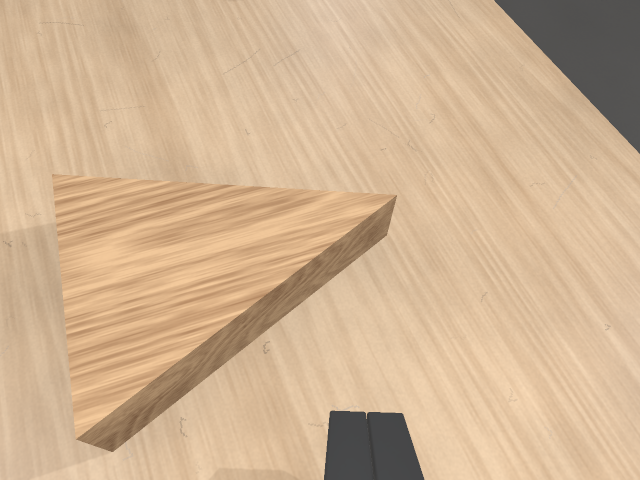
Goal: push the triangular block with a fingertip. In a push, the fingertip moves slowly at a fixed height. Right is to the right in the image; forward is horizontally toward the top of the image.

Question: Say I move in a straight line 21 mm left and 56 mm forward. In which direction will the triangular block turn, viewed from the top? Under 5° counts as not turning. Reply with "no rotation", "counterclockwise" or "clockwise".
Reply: counterclockwise
